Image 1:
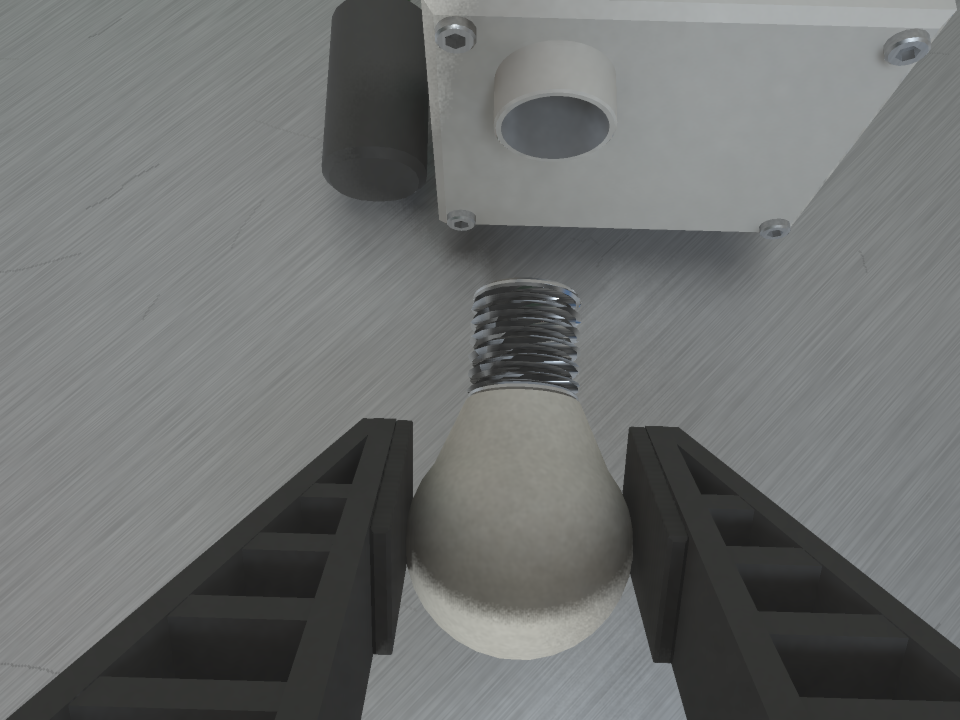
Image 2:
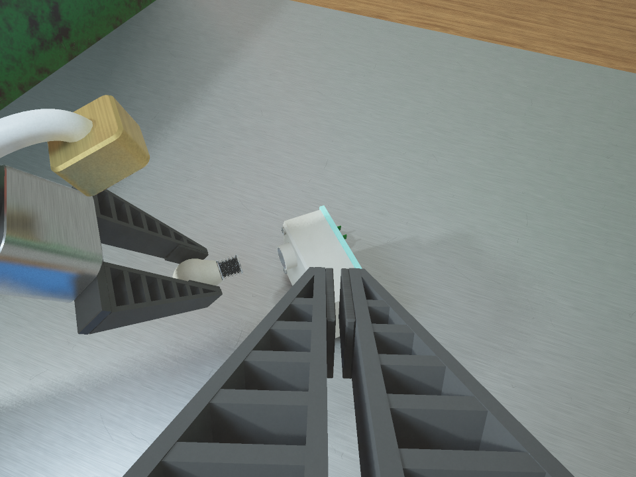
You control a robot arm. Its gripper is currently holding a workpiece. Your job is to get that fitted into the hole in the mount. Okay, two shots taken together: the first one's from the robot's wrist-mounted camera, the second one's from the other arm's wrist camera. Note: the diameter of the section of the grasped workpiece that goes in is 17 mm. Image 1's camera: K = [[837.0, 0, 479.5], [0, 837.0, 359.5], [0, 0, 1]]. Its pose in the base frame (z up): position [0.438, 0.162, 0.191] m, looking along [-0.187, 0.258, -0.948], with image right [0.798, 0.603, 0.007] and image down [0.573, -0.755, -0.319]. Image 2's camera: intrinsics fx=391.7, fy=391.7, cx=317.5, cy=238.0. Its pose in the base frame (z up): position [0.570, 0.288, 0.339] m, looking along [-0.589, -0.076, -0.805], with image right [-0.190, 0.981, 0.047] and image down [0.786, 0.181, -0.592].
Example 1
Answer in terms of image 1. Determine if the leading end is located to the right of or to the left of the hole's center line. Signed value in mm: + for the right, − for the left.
-4.4
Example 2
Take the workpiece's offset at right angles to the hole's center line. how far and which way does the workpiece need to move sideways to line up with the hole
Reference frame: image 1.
4.4 mm right
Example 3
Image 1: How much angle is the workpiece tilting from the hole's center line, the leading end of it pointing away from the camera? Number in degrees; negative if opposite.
-1
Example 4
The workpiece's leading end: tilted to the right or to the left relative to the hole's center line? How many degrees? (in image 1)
right, 1°
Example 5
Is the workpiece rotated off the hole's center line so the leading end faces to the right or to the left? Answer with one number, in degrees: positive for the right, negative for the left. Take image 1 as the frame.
1
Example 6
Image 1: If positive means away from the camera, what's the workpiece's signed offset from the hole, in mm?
-5.3 mm
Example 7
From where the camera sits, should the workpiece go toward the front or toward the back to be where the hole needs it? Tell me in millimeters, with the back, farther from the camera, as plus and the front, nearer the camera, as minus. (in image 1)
+5.3 mm
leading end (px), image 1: (526, 297)
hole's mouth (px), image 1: (554, 129)
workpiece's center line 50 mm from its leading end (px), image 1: (514, 640)
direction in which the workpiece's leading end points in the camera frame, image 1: [0.05, -0.95, 0.30]
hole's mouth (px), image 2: (281, 258)
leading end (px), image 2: (239, 263)
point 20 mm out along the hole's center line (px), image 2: (258, 266)
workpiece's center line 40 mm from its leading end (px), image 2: (189, 280)
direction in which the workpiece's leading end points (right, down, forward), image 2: [0.92, -0.31, 0.25]
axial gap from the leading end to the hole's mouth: 33.5 mm
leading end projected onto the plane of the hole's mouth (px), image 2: (279, 250)
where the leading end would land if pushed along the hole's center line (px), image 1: (528, 111)
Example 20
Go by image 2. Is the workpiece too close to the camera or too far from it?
Too close
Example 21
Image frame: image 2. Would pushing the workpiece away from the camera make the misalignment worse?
No
